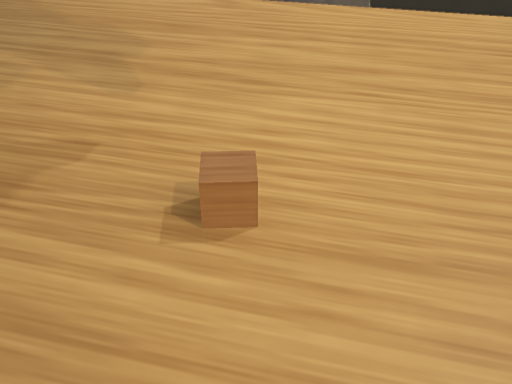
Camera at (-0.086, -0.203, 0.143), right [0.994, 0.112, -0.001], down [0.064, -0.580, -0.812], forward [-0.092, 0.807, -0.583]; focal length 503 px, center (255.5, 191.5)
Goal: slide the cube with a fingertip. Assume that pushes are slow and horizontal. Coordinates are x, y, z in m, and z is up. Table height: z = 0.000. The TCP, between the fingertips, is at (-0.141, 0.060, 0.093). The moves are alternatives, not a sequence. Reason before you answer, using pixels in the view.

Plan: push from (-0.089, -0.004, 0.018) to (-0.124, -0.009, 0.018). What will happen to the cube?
Center of mass: (229, 188)
Path: (299, 162) to (223, 164)
Looking along the push, its line passes 0.012 m right of the center of mass.
Pushing on the right turns it counterclockwise.
Answer: It slides, and turns counterclockwise by about 55° (seen from above).

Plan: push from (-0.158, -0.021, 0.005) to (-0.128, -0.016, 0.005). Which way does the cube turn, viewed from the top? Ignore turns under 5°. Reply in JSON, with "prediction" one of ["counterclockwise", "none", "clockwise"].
Center of mass: (229, 188)
Path: (147, 196) to (212, 195)
Looking along the push, its line passes 0.006 m left of the center of mass.
Pushing on the left turns it clockwise.
Answer: {"prediction": "clockwise"}
